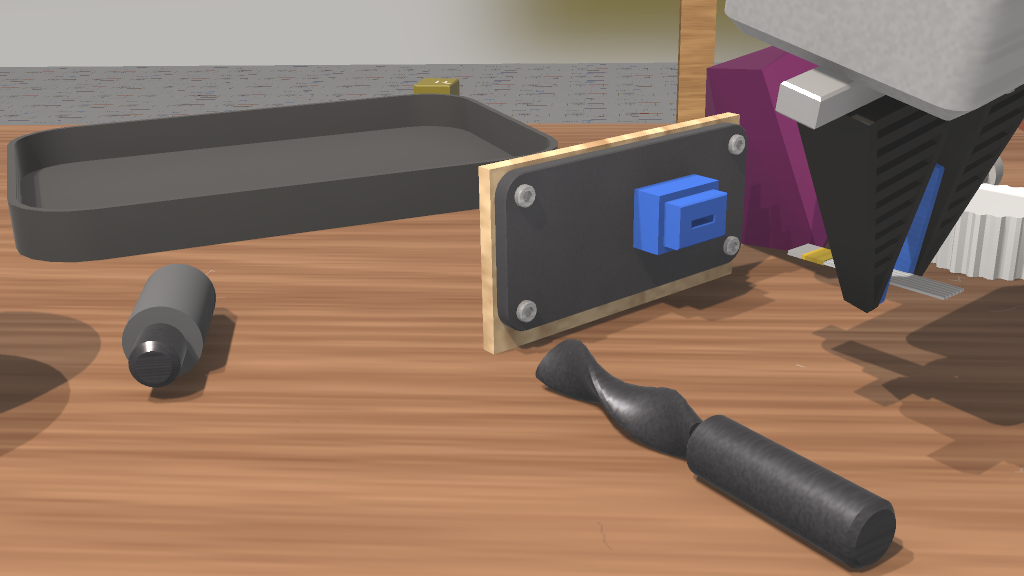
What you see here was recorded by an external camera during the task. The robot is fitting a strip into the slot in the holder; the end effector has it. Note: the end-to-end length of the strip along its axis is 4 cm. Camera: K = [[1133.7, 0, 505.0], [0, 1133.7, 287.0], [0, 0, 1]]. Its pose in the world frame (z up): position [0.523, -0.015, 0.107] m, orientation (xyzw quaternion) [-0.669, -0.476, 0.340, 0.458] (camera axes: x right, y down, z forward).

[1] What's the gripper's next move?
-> It's lined up and straight, so guide it straight in.
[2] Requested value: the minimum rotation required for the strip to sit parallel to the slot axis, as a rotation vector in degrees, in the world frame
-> [0, 0, 0]
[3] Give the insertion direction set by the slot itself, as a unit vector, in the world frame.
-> [-0.94, -0.35, 0.00]
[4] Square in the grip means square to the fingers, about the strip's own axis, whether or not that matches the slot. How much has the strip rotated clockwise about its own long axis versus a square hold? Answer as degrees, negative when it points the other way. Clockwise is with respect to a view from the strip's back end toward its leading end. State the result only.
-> 9
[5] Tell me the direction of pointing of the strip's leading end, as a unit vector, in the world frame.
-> [-0.94, -0.35, 0.00]
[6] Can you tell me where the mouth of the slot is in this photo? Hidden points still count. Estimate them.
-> (703, 221)
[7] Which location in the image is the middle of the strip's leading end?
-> (798, 249)
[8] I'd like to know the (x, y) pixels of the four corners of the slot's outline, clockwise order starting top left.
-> (692, 221), (714, 215), (714, 221), (692, 228)
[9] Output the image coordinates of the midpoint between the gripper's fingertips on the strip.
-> (882, 289)
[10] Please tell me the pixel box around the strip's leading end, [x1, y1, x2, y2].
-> [787, 243, 808, 254]
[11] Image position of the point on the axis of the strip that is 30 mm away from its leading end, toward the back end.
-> (912, 282)
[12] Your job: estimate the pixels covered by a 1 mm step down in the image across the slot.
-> 4.0
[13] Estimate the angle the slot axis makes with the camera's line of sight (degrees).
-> 51°
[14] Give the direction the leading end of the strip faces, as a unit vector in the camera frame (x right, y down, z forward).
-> [-0.63, -0.26, 0.74]
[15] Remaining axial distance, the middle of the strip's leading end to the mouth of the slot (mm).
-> 29.4 mm
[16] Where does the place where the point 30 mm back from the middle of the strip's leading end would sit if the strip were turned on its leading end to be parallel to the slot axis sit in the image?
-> (912, 282)
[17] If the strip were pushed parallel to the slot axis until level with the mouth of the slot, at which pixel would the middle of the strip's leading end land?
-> (703, 221)
